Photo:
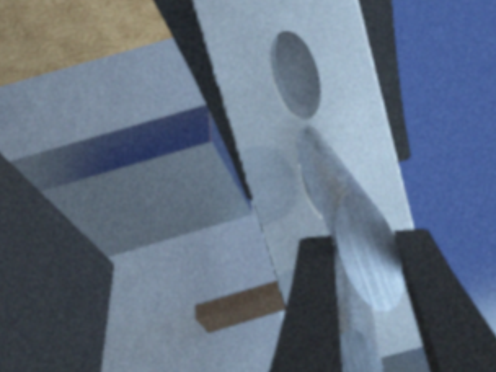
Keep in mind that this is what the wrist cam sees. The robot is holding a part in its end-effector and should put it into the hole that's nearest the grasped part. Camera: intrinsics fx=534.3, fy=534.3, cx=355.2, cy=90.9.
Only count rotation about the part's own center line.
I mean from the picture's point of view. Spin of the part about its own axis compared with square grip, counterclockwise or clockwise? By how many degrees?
16° counterclockwise
